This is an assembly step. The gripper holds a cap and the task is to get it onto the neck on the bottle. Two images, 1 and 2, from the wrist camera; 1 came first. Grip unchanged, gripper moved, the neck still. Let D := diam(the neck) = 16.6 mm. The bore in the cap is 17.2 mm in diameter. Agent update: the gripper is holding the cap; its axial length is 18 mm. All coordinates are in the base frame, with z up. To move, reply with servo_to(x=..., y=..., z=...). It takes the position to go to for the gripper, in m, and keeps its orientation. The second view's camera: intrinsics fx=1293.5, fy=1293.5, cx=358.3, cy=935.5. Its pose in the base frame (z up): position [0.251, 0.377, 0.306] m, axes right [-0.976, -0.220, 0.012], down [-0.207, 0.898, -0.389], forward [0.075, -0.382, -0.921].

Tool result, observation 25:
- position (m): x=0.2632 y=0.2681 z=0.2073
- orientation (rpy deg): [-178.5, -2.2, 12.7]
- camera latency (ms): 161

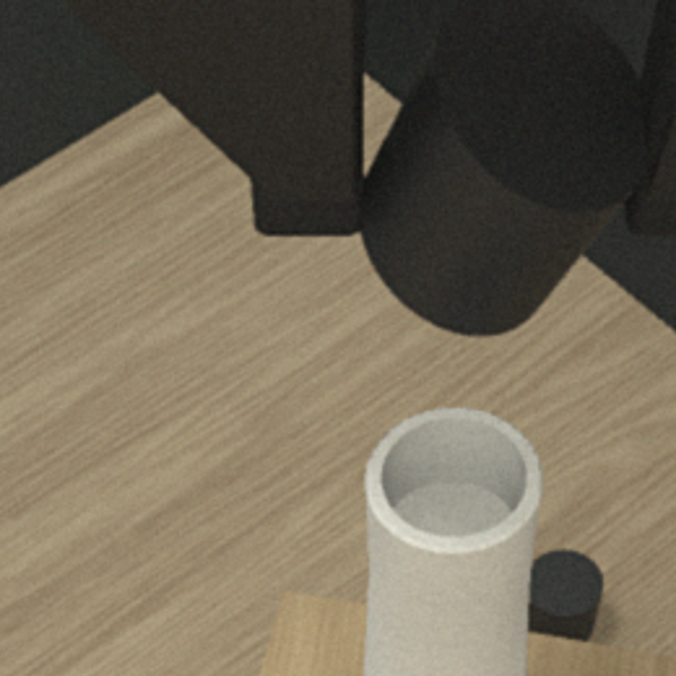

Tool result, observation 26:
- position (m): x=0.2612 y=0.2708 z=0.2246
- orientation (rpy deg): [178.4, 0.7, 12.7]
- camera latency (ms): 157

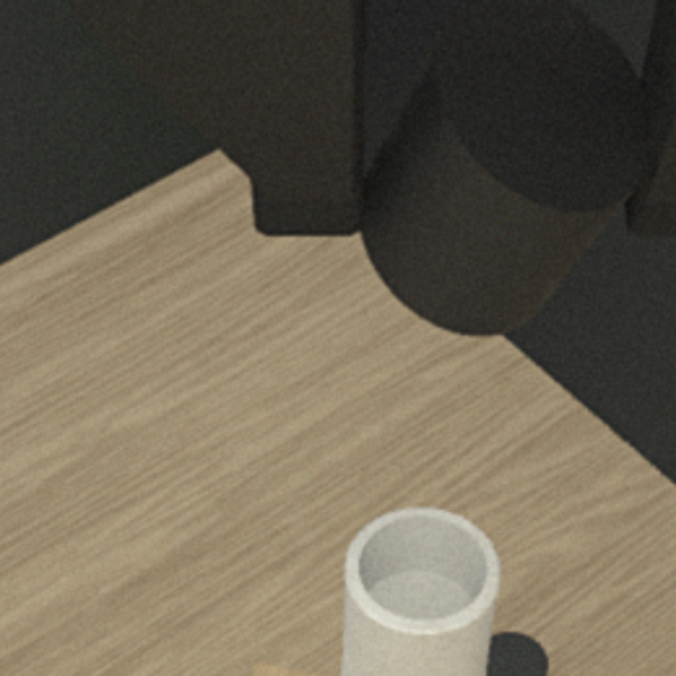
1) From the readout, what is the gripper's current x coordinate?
0.2612 m

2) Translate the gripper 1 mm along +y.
servo_to(x=0.2612, y=0.2718, z=0.2246)

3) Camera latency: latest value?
157 ms

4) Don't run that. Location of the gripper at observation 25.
x=0.2632 y=0.2681 z=0.2073

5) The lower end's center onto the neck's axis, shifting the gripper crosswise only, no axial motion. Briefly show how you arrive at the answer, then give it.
Now at x=0.2612 y=0.2708 z=0.2246
Move by x=-0.0019 y=0.0177 z=0.0000
x: 0.2612 - 0.0019 = 0.2593
y: 0.2708 + 0.0177 = 0.2885
z: 0.2246 + 0.0000 = 0.2246
=> servo_to(x=0.2593, y=0.2885, z=0.2246)
